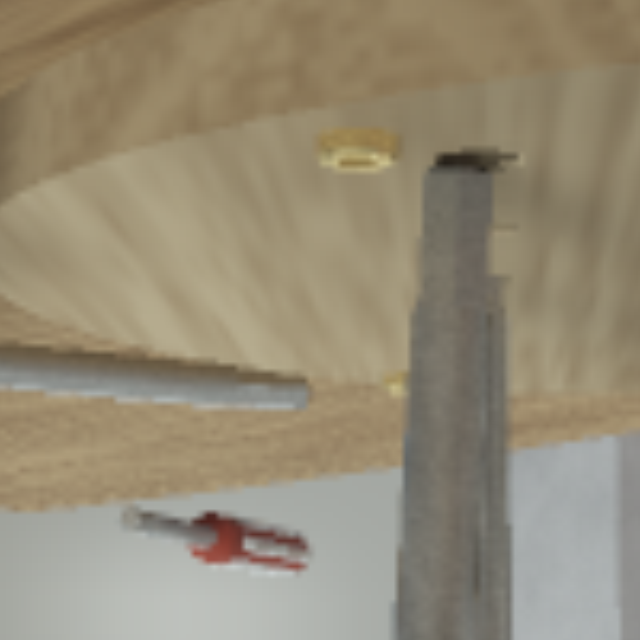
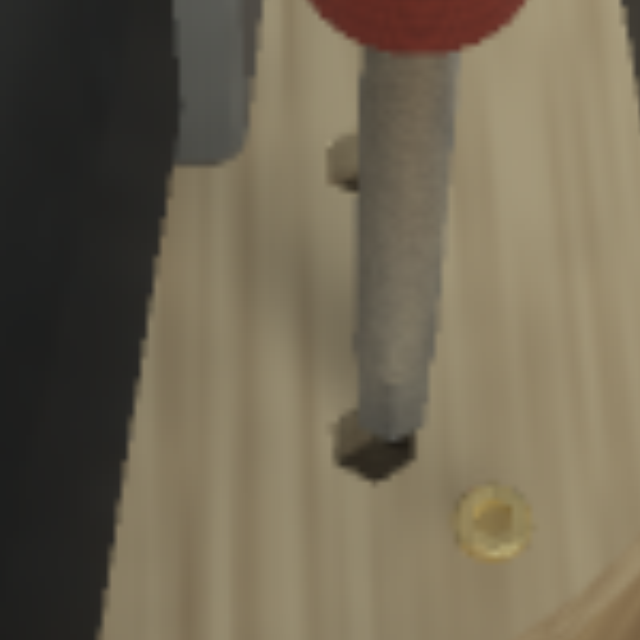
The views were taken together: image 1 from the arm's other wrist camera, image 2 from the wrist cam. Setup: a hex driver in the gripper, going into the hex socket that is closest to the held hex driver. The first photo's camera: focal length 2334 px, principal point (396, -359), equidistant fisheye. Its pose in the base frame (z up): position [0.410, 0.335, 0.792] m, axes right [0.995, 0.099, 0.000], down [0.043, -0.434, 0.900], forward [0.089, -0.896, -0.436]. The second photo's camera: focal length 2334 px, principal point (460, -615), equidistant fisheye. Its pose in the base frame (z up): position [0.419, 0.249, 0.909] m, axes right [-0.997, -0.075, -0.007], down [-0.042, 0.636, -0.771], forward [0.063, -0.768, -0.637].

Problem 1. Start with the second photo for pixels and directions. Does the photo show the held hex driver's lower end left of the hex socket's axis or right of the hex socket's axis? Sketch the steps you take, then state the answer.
Tip at (391, 409), hex socket at (373, 440)
Gap along the axis ≈ 0.3 mm
Pushed straight in, it lands at (391, 411)
Its miss has a component of 19.8 px right
Scale that way ≈ 14.17 px/mm
Offset = 19.8 / 14.17 = 1.4 mm
Final answer: right
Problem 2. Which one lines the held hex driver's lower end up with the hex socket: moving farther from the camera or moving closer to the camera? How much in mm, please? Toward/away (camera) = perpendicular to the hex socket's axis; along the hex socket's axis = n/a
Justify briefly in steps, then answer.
The second photo: tip at (391, 409), hex socket at (373, 440)
The first photo: tip at (458, 172), hex socket at (477, 160)
Let g be the gap along the axis, d the offset away from the second photo's camera, and s the offset to the right in the second photo
s ≈ 1.4 mm
In the second photo it looks 2.2 mm out along the axis: 0.42 g + 0.91 d - 0.01 s = 2.2
In the first photo it looks 0.8 mm out along the axis: 0.97 g + 0.23 d + 0.01 s = 0.8
Solving: g = 0.3 mm, d = 2.3 mm
Final answer: closer, 2.3 mm
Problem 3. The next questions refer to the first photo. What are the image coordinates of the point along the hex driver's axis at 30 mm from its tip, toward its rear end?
(436, 599)
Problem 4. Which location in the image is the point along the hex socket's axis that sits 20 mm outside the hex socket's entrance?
(480, 448)
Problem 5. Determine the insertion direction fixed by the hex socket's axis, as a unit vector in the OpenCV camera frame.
[0.00, -0.90, 0.44]
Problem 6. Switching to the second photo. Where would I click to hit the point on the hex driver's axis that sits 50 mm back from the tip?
(412, 13)
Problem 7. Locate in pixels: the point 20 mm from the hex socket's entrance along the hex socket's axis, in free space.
(361, 312)
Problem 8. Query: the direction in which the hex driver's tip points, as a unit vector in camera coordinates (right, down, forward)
[-0.05, 0.77, 0.63]
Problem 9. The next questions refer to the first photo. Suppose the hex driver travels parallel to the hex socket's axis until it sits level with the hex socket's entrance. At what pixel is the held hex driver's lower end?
(458, 168)
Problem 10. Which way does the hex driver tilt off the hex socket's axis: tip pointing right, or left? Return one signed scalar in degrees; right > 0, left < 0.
3
